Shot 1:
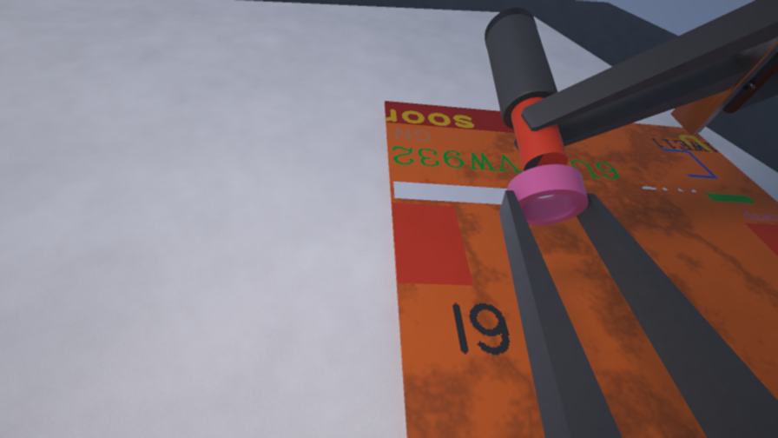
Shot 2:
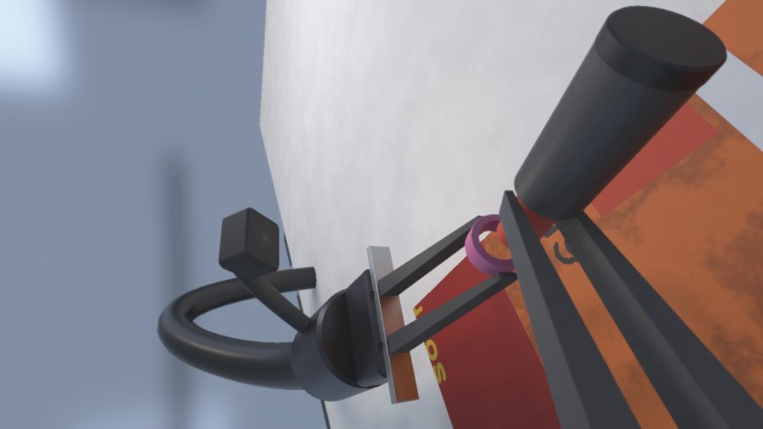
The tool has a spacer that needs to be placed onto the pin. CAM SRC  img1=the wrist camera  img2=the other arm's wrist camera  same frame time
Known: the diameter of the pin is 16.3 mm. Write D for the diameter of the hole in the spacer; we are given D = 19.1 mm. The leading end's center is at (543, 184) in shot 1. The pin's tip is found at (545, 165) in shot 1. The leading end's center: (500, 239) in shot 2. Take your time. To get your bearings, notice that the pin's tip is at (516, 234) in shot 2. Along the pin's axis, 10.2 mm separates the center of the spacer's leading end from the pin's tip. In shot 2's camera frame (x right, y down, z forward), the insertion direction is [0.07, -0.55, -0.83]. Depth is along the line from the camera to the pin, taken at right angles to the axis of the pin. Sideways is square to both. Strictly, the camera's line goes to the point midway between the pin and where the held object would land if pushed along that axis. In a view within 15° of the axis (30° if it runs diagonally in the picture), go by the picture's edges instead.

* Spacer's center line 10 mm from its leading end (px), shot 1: (547, 208)
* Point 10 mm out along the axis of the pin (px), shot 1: (551, 187)
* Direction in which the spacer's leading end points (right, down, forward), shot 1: [0.04, -0.88, 0.47]
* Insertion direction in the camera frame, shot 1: [-0.01, -0.88, 0.48]
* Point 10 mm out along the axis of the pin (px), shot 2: (507, 246)
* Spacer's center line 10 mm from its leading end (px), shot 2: (493, 249)
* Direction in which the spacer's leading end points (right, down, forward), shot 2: [0.07, -0.51, -0.86]
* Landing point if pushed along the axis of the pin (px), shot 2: (509, 227)
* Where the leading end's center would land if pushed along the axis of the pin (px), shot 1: (537, 163)
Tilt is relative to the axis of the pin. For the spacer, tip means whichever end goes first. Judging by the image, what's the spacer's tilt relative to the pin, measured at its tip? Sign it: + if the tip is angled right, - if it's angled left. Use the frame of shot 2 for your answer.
2°
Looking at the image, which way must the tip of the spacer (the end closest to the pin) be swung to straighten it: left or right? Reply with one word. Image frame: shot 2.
left
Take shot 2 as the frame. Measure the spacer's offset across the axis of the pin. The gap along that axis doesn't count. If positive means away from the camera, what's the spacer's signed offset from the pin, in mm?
+1.1 mm
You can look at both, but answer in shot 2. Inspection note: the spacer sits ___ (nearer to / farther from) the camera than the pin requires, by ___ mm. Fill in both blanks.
Farther from, 1.1 mm
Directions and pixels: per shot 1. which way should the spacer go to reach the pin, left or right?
right
